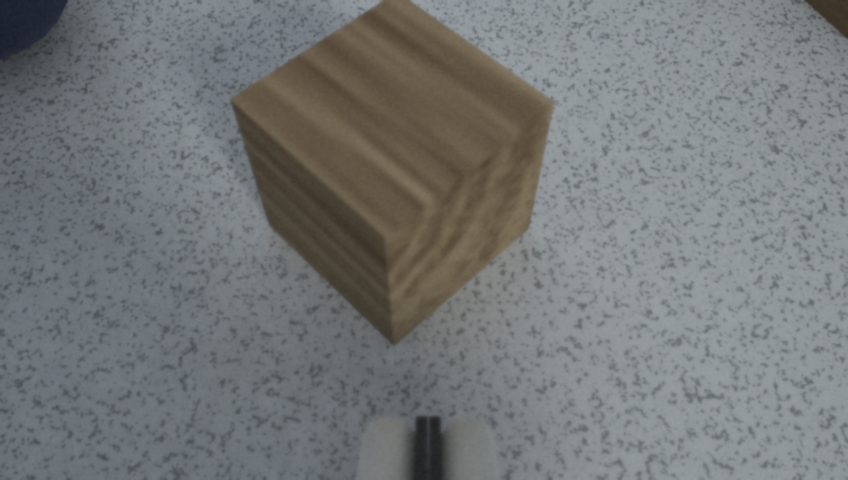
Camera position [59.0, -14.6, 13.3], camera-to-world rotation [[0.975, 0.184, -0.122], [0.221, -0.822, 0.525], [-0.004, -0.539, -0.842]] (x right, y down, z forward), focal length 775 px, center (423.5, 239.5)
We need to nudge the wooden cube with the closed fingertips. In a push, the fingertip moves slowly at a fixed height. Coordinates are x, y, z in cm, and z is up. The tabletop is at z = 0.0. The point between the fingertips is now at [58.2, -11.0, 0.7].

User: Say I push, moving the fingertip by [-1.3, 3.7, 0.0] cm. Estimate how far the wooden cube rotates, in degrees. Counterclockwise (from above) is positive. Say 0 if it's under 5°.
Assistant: -7

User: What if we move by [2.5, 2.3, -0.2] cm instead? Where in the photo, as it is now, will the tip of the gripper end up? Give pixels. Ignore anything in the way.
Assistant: [594, 372]
